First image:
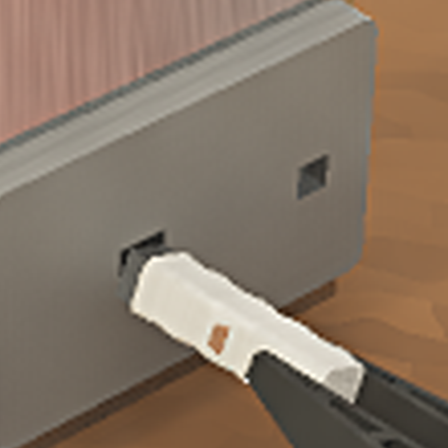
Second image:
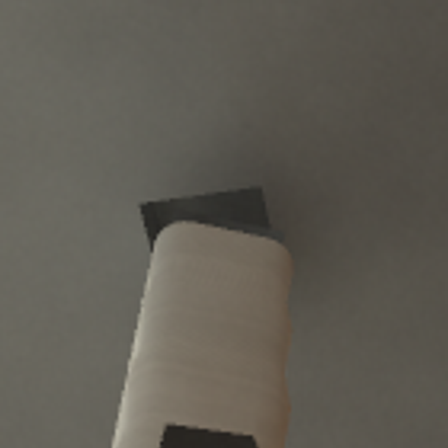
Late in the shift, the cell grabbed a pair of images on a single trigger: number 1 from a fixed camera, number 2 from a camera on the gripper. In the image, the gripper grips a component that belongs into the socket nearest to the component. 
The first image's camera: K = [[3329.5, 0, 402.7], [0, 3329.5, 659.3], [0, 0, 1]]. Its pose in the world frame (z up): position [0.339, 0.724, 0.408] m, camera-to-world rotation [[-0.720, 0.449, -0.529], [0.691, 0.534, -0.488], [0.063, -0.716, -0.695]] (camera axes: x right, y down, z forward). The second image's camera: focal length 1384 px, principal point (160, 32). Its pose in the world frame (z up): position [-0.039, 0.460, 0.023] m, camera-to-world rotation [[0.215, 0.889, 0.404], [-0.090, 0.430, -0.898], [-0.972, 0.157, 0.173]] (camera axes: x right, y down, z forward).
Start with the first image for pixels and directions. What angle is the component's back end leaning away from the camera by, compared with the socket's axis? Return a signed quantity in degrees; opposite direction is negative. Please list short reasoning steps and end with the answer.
If it were straight, the component would be seen about 53° from end-on
It's seen about 57° from end-on
Its back end leans 57 - 53 = 4° away from the camera, so its tip points toward the camera
=> 4

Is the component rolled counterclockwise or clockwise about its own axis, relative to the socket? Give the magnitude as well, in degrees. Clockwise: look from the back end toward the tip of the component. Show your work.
Across its tip, its midline runs from (131, 291) to (145, 247)
Matched to the socket, that would run from (138, 289) to (139, 249)
So it's rolled about 22° clockwise
=> 22° clockwise

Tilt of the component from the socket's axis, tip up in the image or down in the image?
Down

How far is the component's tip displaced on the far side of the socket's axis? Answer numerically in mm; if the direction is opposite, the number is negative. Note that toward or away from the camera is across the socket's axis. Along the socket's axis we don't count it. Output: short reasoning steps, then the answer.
The first image: tip at (138, 269), socket at (142, 263)
The second image: tip at (218, 265), socket at (212, 246)
Let g be the gap along the axis, d the offset away from the first image's camera, and s the offset downward in the first image
s ≈ 1.3 mm
In the first image it looks 0.1 mm out along the axis: 0.8 g + 0.6 d = 0.1
In the second image it looks 1.5 mm out along the axis: 0.57 g - 0.69 d + 0.45 s = 1.5
Solving: g = 0.7 mm, d = -0.8 mm
=> -0.8

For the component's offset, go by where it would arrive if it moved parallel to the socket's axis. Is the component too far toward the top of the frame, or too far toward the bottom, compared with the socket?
Too far toward the bottom

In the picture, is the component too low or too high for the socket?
It's too low in the picture.
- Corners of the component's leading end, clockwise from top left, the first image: (129, 249), (161, 245), (147, 289), (115, 294)
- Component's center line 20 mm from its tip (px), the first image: (220, 320)
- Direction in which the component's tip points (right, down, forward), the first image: [-0.75, -0.50, 0.43]
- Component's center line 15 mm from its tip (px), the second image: (206, 367)
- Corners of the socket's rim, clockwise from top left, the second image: (138, 203), (261, 186), (284, 289), (165, 304)
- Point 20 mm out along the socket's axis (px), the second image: (196, 406)
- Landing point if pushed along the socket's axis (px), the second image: (218, 261)
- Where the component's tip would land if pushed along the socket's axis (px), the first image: (136, 267)

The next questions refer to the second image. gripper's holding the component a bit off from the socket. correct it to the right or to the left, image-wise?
to the left

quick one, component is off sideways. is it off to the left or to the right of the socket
to the right
